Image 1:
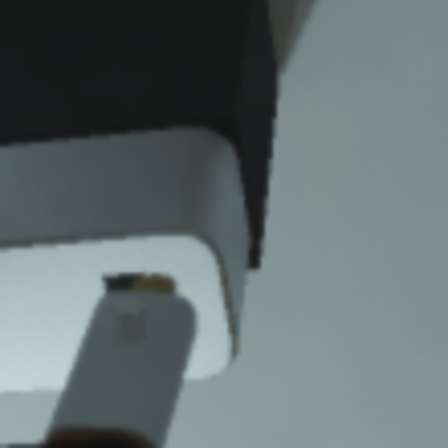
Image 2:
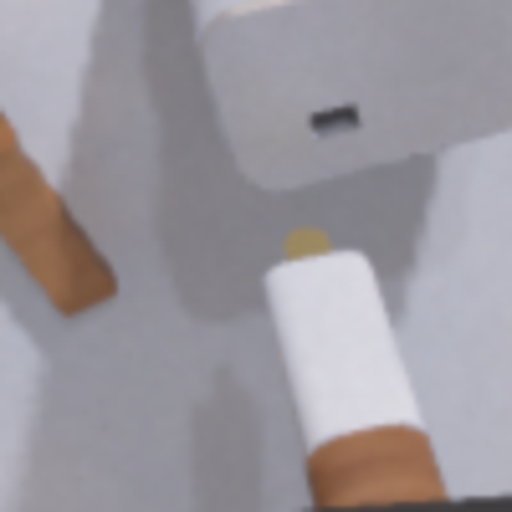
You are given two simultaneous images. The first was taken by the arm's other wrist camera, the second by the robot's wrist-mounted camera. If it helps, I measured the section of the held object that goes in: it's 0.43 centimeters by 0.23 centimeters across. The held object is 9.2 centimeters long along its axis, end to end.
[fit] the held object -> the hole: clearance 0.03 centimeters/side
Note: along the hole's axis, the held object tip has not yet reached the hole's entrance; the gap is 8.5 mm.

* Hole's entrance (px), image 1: [125, 284]
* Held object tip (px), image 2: [302, 232]
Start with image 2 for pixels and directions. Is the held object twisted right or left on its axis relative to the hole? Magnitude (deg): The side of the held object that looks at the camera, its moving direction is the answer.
Unclear from this view: probably between 5° left and 25° right. A closer look or another angle would help.
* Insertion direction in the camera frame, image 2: [-0.16, -0.60, 0.78]
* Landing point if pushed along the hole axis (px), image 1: [168, 233]
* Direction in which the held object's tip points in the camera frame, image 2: [-0.22, -0.65, 0.72]
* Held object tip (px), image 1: [160, 277]
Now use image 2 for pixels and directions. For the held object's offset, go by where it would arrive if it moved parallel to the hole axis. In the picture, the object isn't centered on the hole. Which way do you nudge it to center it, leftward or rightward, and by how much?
Rightward, 5.4 mm
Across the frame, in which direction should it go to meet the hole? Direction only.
right
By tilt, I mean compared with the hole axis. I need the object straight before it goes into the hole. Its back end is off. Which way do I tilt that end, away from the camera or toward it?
Toward the camera.
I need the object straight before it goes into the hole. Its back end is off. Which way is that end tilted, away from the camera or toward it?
Away from the camera.
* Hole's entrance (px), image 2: [334, 121]
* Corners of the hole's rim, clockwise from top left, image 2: [307, 115], [355, 102], [362, 128], [314, 140]
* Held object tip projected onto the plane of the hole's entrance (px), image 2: [293, 187]
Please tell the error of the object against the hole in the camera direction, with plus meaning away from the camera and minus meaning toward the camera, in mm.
+6.5 mm
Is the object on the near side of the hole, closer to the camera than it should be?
No
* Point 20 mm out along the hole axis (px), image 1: [102, 395]
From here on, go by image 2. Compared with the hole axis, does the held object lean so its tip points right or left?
Left
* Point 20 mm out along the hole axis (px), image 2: [360, 228]
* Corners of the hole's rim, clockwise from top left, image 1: [101, 275], [144, 271], [149, 293], [106, 297]
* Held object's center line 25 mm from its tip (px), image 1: [115, 410]
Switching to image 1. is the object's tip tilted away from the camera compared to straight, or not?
yes
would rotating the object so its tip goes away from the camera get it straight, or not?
no
